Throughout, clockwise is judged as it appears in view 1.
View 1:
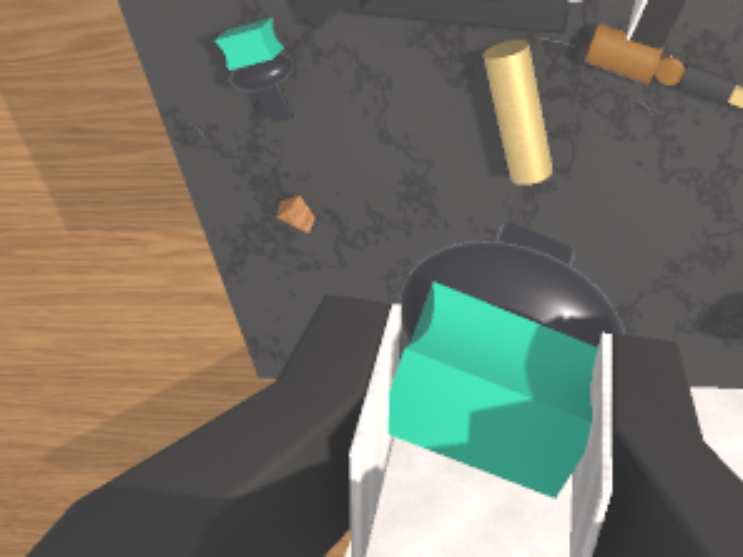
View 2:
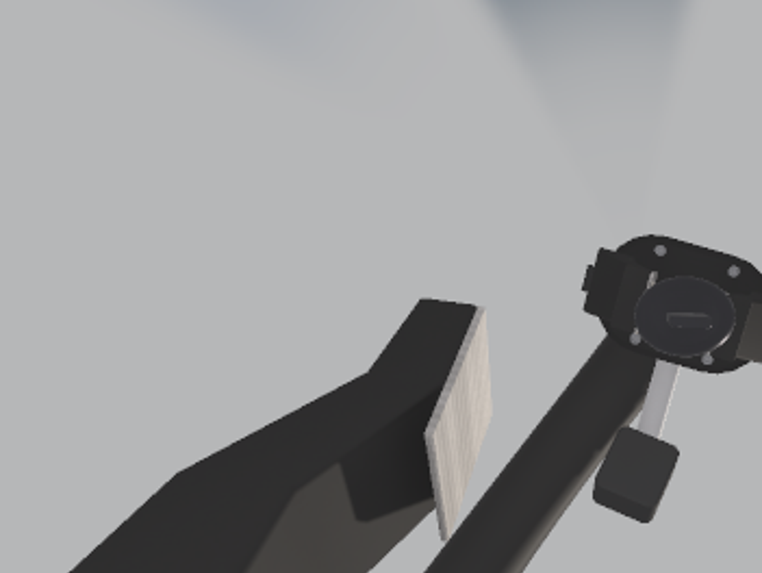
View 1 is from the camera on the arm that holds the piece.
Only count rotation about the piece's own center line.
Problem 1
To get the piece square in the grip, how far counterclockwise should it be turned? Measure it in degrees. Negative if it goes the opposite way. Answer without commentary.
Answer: +14

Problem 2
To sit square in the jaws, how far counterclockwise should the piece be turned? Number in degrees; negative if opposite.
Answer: +14
